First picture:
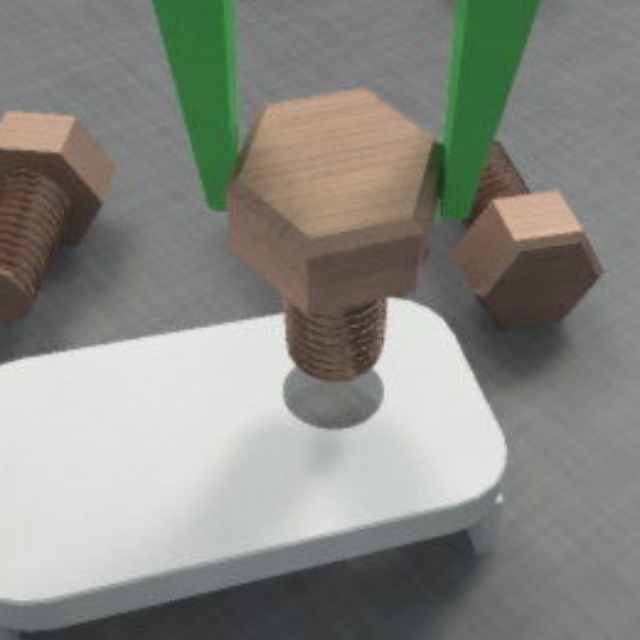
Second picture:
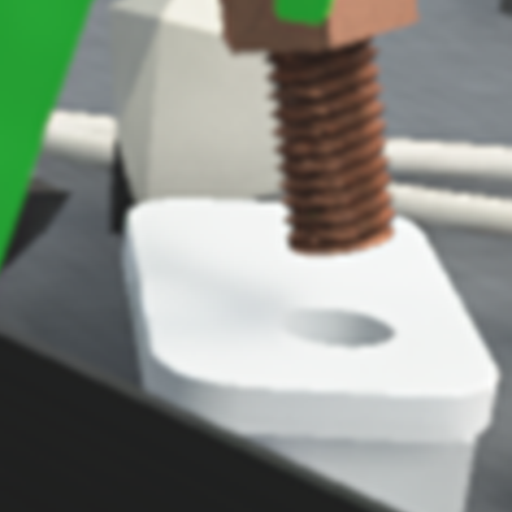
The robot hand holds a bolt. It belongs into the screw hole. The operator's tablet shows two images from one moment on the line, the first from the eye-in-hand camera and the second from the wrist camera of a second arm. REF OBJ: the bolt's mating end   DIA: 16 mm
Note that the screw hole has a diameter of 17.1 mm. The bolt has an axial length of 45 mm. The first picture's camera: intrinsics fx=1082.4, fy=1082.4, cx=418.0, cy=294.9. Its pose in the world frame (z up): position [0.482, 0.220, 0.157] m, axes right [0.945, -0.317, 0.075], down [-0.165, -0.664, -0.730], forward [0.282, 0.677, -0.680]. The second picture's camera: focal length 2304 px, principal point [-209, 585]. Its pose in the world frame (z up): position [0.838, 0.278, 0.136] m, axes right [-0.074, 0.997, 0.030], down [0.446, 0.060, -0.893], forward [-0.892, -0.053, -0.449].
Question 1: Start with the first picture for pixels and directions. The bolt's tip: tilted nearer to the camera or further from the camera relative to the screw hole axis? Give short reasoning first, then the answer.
Tip at [335, 342]
30 mm back along its center line: [336, 230]
If it were straight, that would be at [340, 192]
The difference has a component of 32.8 px nearer to the camera
At about 4.53 px/mm, that's 32.8 / 4.53 = 7.2 mm
Its upper end leans asin(7.2 / 30) = 14° that way, so its tip points further from the camera
Answer: further
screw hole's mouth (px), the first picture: [333, 390]
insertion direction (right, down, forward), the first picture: [-0.08, 0.73, 0.68]
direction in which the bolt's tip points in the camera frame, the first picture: [-0.07, 0.54, 0.84]
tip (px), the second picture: [341, 243]
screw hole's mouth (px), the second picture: [336, 327]
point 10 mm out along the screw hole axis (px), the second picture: [346, 261]
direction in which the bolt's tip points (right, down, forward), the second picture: [0.19, 0.92, 0.35]
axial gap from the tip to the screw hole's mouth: 12.6 mm
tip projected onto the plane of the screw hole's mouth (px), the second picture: [329, 326]
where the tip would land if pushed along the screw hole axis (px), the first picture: [333, 394]
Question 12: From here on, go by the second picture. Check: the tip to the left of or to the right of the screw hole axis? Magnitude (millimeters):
left, 1.0 mm
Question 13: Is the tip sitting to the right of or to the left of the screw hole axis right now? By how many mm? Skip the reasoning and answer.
left, 1.0 mm
